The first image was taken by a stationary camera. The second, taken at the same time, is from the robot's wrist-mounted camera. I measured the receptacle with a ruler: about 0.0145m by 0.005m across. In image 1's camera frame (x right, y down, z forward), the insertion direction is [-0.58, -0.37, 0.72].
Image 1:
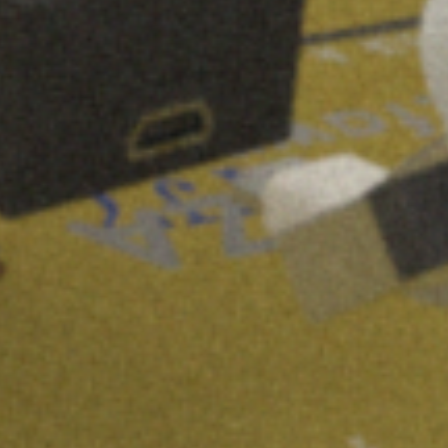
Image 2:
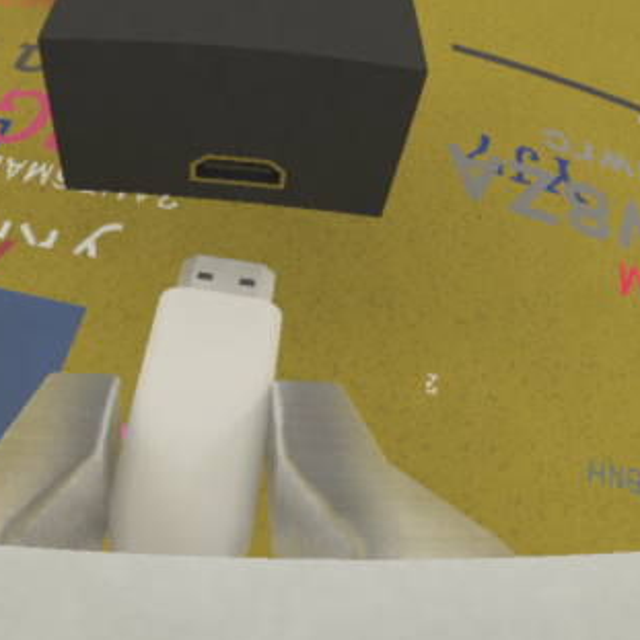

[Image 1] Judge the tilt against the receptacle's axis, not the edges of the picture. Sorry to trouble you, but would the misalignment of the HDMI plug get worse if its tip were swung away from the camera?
Yes
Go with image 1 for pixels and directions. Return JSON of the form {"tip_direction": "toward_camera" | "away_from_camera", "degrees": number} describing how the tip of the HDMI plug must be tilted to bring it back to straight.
{"tip_direction": "toward_camera", "degrees": 6}
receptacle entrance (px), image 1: [170, 129]
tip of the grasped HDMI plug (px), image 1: [267, 176]
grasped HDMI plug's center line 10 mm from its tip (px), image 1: [312, 196]
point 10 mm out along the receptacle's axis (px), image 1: [215, 152]
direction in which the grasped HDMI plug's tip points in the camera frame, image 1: [-0.53, -0.30, 0.80]
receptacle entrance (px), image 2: [237, 171]
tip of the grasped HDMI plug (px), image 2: [229, 268]
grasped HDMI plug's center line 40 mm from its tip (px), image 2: [181, 512]
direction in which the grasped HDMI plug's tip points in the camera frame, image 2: [0.16, -0.84, 0.52]
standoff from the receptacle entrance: 21 mm
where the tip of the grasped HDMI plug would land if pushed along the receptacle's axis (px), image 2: [238, 170]
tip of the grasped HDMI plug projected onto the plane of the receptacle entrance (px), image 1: [171, 127]
